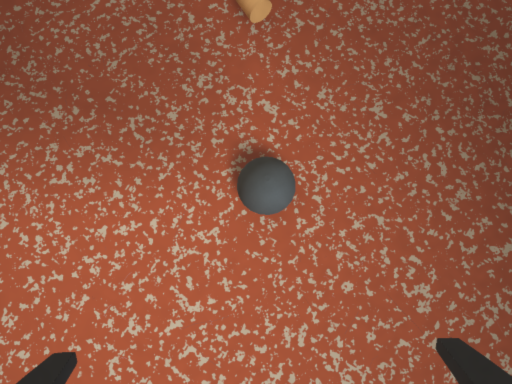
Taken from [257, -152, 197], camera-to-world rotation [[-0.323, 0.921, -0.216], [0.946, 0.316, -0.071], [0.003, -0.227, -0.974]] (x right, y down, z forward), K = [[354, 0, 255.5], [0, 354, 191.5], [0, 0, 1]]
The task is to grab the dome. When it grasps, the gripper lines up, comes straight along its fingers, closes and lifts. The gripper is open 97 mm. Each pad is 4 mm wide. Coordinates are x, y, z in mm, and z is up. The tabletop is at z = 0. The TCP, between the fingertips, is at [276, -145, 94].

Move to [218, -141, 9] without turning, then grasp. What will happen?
The fingers miss it, and close on air.

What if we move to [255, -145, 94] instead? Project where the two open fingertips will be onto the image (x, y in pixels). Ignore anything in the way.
[108, 280] and [451, 268]

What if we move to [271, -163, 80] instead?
[53, 311] and [361, 300]
